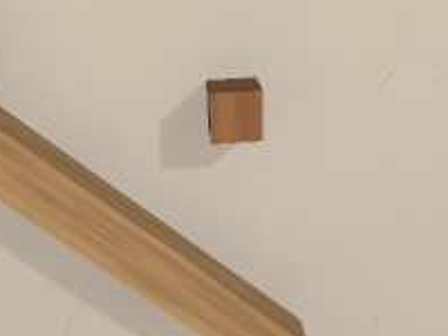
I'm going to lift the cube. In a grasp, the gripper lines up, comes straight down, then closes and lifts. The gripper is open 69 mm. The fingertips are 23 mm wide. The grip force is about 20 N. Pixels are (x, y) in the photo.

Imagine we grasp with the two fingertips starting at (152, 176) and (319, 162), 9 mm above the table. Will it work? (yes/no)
no
